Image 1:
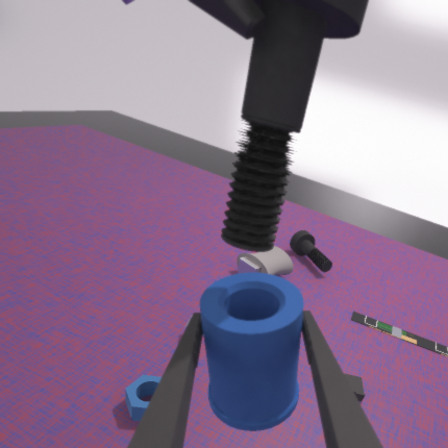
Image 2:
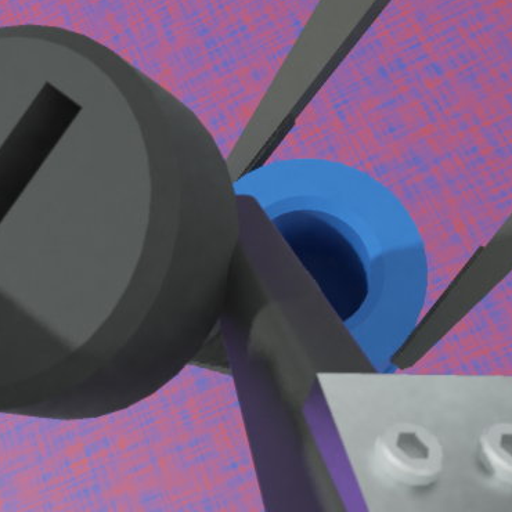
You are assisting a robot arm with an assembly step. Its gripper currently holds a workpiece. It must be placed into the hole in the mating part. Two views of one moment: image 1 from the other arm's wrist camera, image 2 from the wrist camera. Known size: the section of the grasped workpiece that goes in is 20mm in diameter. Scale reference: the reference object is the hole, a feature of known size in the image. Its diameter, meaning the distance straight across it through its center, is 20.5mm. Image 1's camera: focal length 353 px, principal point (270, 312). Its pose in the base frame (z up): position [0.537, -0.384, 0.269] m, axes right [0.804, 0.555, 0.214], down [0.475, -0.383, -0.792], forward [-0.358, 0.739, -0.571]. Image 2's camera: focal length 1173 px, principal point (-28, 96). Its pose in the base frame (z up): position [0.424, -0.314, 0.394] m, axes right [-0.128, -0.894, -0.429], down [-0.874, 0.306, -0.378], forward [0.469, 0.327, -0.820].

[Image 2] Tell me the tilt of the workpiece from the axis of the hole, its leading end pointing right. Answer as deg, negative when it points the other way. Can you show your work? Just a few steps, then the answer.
Leading end at (264, 316)
50 mm back along its center line: (129, 262)
If it were straight, that would be at (244, 264)
The difference has a component of 116.2 px left
At about 8.69 px/mm, that's 116.2 / 8.69 = 13.4 mm
Its tail end leans asin(13.4 / 50) = 16° that way, so its leading end points right
Answer: 16

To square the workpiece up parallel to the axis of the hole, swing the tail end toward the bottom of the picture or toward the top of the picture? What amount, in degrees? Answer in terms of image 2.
1° down

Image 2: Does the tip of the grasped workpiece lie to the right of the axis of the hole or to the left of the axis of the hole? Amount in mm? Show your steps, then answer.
Leading end at (264, 316), hole at (307, 267)
Gap along the axis ≈ 16.7 mm
Pushed straight in, it lands at (269, 328)
Its miss has a component of 42.9 px left
Scale that way ≈ 6.2 px/mm
Offset = 42.9 / 6.2 = 6.9 mm
Answer: 6.9 mm left

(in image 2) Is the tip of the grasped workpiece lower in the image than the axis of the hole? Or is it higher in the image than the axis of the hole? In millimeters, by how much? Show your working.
Leading end at (264, 316), hole at (307, 267)
Gap along the axis ≈ 16.7 mm
Pushed straight in, it lands at (269, 328)
Its miss has a component of 59.5 px toward the bottom of the picture
Scale that way ≈ 6.06 px/mm
Offset = 59.5 / 6.06 = 9.8 mm
Answer: 9.8 mm lower
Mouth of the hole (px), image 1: (252, 299)
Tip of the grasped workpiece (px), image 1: (247, 242)
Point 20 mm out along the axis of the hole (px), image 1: (251, 250)
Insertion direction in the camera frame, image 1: [-0.02, 0.79, 0.61]
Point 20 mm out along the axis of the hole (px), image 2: (305, 246)
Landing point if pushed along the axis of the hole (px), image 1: (248, 281)

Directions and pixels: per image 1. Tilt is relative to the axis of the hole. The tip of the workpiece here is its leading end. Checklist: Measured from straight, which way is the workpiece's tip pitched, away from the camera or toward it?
The tip is pitched 9° toward the camera.

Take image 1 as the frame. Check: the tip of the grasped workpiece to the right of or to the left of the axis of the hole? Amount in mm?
1.2 mm left

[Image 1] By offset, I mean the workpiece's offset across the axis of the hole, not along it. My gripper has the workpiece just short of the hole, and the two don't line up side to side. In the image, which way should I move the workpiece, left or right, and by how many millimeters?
Right, 1.2 mm
